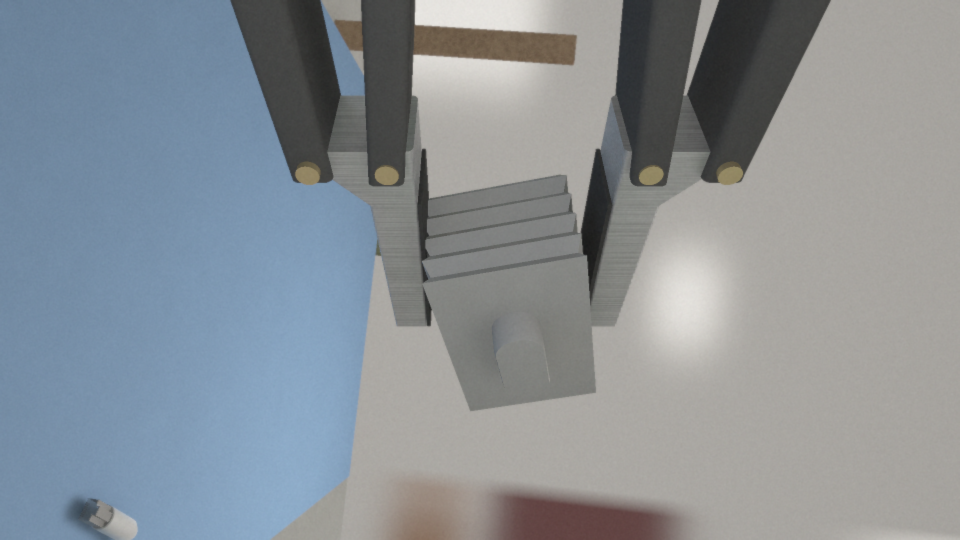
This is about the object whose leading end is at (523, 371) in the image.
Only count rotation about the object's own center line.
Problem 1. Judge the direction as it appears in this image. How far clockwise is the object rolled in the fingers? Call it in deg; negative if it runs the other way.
-11

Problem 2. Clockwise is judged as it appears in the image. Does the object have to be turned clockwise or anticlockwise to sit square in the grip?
Clockwise

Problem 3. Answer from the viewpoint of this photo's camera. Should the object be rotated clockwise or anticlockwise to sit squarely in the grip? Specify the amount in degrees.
11° clockwise
